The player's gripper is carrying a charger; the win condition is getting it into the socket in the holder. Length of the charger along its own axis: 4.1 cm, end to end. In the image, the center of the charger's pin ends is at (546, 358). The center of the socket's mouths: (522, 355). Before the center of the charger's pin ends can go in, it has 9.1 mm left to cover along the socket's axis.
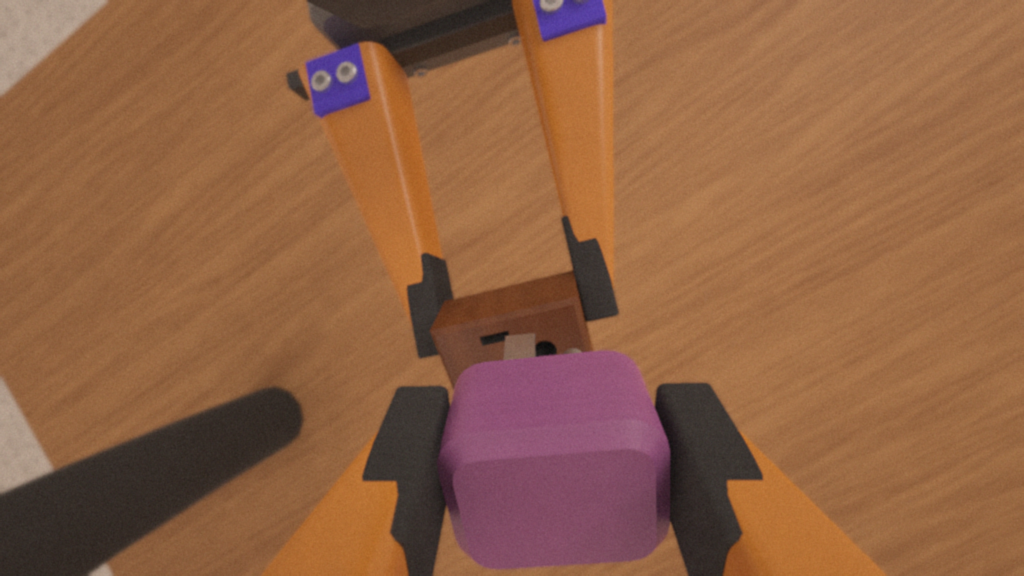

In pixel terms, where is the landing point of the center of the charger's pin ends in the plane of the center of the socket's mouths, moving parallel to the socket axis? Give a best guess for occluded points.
(546, 339)

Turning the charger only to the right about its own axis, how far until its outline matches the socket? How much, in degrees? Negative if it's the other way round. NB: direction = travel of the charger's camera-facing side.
-9

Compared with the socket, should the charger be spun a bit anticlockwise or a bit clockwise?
anticlockwise

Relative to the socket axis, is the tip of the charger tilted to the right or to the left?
Left

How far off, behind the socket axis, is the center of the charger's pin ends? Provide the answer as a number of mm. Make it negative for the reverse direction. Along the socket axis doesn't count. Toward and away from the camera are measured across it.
-5.1

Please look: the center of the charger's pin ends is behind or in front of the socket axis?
In front

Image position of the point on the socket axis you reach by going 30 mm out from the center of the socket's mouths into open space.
(513, 438)

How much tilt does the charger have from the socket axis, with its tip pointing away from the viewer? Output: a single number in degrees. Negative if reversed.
-1

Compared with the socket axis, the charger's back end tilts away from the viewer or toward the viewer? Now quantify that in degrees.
1° away

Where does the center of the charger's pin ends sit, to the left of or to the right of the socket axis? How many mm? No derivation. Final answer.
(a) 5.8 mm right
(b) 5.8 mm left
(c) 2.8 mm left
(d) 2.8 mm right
a

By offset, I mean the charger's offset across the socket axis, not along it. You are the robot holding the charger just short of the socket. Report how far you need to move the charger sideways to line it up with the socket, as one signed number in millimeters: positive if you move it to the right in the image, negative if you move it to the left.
-5.8 mm

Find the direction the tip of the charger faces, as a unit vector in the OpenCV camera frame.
[0.03, -0.40, 0.92]

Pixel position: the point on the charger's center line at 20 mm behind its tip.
(550, 417)
